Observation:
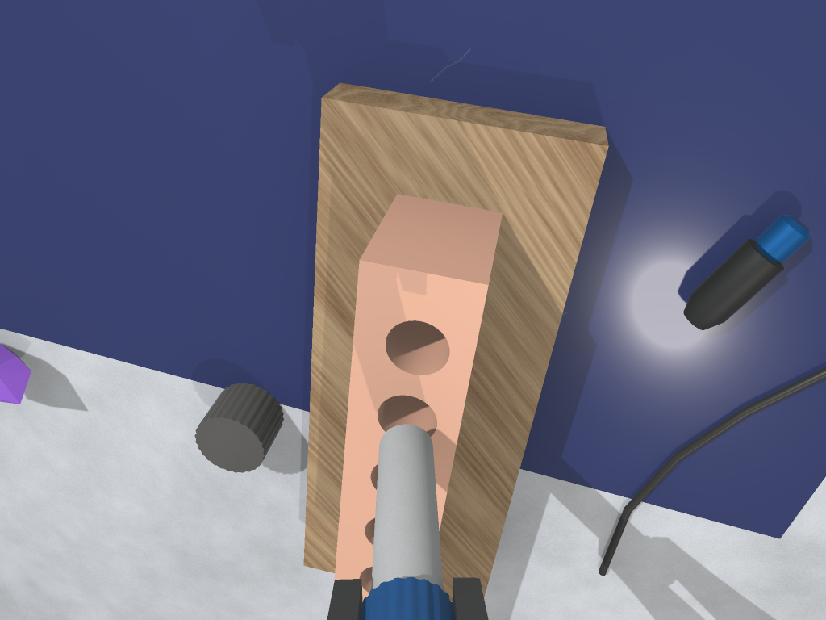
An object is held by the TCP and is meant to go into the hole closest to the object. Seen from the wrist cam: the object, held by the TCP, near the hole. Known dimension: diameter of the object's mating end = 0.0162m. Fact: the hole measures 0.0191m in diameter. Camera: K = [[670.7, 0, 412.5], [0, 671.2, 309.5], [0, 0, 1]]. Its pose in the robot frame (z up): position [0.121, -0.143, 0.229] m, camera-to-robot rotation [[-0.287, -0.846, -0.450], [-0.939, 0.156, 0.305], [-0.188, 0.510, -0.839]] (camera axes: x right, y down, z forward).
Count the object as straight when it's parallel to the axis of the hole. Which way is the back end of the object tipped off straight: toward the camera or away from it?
The back end is tipped toward the camera.

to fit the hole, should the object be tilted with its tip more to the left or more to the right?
right

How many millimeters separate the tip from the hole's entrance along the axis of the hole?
9.2 mm

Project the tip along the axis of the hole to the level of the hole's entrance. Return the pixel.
(411, 425)

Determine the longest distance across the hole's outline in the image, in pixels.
61 px

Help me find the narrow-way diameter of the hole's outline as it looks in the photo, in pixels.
46 px

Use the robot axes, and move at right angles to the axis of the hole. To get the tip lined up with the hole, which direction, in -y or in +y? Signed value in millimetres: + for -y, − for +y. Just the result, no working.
-0.8

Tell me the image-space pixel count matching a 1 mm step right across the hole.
3.2

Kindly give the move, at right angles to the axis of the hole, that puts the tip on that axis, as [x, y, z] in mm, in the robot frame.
[2.5, 0.8, 0.0]

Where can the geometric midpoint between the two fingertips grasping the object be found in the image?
(407, 590)

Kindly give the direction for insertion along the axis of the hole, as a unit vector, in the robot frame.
[0.00, 0.00, -1.00]

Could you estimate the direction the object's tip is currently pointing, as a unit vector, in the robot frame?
[-0.09, 0.24, -0.97]

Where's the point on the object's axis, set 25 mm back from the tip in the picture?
(406, 498)

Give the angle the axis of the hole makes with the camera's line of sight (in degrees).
42°

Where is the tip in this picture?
(406, 445)

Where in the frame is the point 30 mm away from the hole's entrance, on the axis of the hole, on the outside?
(385, 490)

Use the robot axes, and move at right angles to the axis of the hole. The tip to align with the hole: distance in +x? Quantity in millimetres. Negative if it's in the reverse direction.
+2.5

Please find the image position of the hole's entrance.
(407, 419)

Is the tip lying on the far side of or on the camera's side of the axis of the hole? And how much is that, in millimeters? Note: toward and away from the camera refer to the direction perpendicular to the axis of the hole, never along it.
Far side, 1.8 mm

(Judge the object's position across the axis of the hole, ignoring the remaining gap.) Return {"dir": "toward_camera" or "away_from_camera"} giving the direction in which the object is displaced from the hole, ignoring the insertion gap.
{"dir": "away_from_camera"}

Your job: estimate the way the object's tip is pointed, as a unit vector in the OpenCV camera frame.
[-0.01, -0.38, 0.93]
